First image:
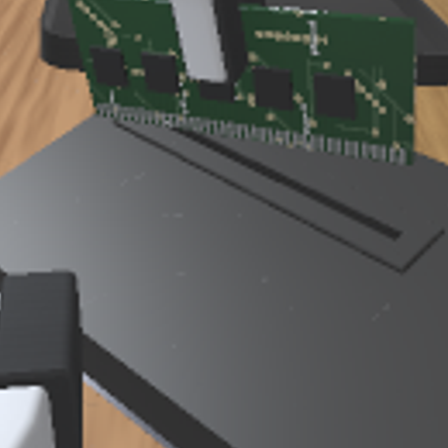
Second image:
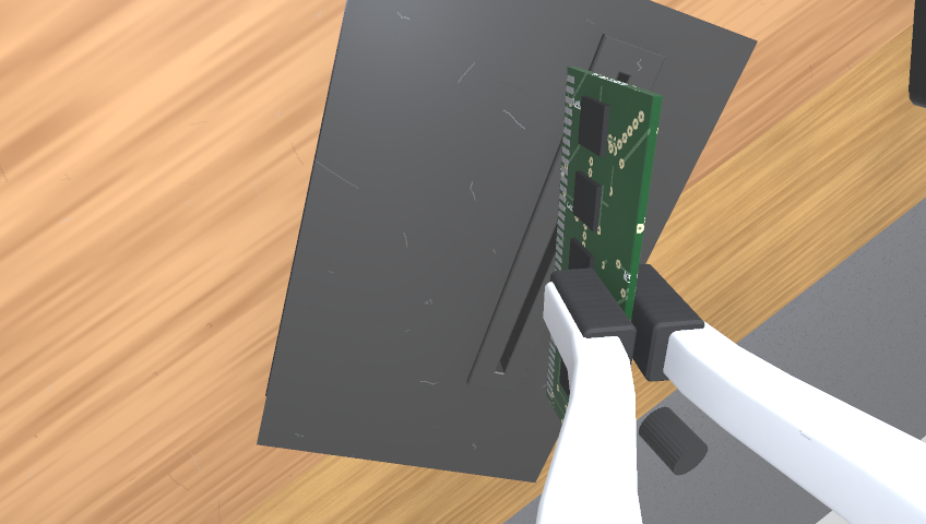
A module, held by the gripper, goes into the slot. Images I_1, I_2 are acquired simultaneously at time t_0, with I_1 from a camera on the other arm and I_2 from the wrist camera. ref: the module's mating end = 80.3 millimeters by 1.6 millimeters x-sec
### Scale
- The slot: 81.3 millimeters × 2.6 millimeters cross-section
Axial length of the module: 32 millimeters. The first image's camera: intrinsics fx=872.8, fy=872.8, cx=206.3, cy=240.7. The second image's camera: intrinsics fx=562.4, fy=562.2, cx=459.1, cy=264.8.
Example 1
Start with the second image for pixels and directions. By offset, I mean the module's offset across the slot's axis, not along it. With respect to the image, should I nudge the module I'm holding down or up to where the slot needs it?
down

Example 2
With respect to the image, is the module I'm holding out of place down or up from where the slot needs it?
up

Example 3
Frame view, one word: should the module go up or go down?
down

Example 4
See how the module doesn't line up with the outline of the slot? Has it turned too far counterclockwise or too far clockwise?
counterclockwise

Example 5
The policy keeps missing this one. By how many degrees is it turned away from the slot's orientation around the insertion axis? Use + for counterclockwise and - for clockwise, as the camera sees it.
19°

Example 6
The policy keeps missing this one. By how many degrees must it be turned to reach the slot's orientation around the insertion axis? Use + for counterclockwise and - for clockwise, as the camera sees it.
-19°

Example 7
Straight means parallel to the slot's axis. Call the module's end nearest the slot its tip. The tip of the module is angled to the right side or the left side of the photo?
It is angled to the left side.

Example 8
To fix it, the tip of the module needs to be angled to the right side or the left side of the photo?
It needs to be angled to the right side.

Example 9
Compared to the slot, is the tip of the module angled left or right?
Left.

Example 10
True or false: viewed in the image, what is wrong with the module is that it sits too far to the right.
False

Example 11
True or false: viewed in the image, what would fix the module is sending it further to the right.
True

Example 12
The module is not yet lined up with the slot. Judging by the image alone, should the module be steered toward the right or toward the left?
Toward the right
